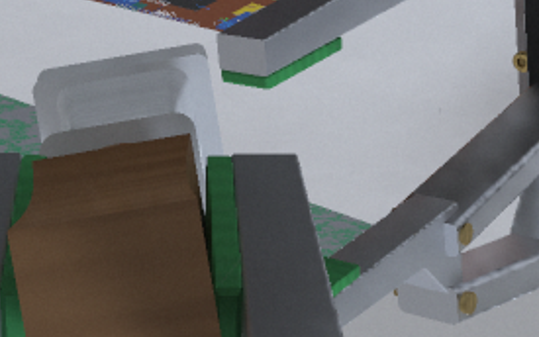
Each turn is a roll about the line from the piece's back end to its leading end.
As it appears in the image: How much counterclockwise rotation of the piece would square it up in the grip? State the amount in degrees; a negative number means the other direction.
-10
